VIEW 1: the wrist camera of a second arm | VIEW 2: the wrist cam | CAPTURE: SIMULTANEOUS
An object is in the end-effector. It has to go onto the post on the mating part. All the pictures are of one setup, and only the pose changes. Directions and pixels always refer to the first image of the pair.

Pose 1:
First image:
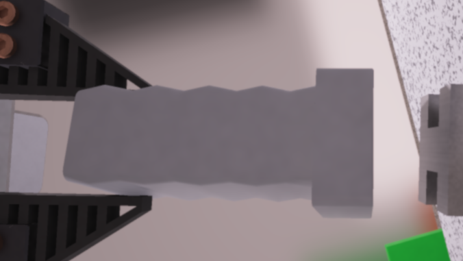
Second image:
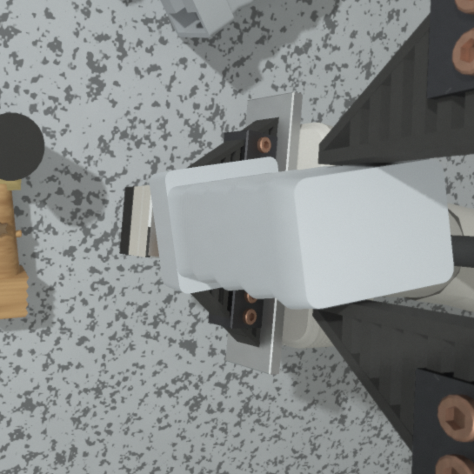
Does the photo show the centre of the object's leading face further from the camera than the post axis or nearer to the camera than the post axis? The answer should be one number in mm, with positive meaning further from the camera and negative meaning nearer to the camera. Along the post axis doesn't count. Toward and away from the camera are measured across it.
17.7
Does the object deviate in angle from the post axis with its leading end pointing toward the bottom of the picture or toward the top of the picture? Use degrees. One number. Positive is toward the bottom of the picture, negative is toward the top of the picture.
-1.1
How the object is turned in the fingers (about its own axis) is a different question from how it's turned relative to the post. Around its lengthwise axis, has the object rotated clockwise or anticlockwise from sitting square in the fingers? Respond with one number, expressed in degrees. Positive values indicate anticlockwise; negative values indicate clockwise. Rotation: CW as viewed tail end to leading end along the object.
10.6
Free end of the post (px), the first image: (432, 149)
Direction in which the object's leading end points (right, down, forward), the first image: [1.00, 0.01, -0.04]
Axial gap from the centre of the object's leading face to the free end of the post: 10.8 mm

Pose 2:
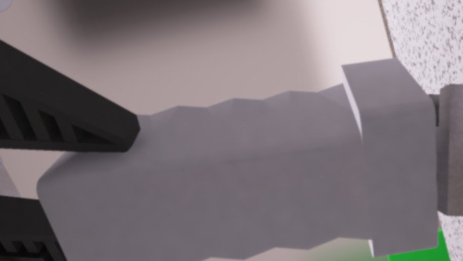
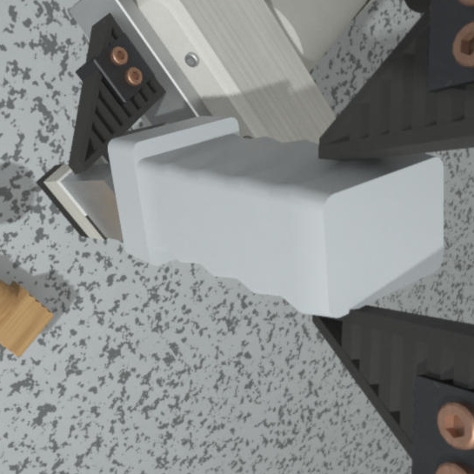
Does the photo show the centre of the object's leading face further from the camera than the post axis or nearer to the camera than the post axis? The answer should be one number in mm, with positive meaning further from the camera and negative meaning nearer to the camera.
0.3
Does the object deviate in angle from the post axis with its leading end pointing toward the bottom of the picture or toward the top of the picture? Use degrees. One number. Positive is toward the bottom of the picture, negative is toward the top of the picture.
-9.8
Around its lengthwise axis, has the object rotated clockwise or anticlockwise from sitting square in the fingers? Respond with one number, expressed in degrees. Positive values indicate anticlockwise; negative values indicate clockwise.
18.3
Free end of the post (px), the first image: (432, 149)
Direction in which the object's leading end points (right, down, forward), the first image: [0.99, -0.14, 0.06]
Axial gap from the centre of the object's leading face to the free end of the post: 3.6 mm
